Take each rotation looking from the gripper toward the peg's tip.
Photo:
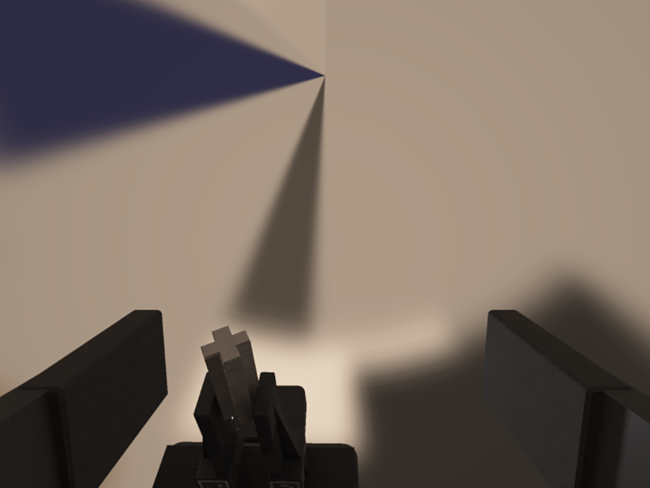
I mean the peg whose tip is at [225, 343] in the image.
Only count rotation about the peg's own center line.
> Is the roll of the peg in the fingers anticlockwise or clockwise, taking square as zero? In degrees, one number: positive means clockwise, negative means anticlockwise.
28
